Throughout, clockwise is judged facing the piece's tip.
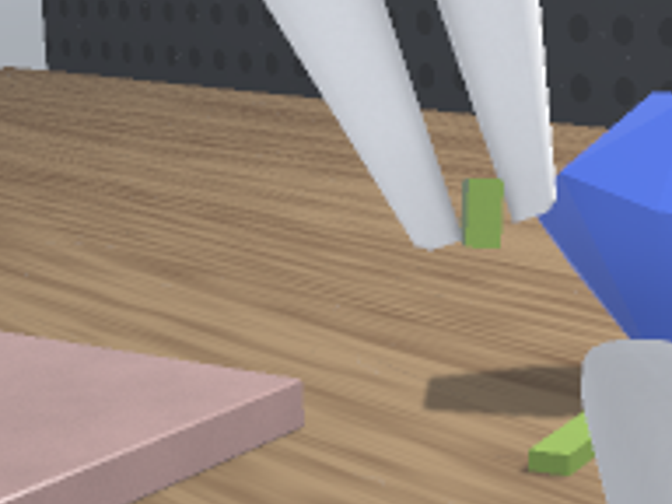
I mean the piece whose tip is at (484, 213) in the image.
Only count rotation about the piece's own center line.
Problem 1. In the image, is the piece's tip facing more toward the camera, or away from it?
Toward
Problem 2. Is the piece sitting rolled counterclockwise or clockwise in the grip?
Clockwise
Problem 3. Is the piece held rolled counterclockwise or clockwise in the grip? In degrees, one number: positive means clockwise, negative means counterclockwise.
21
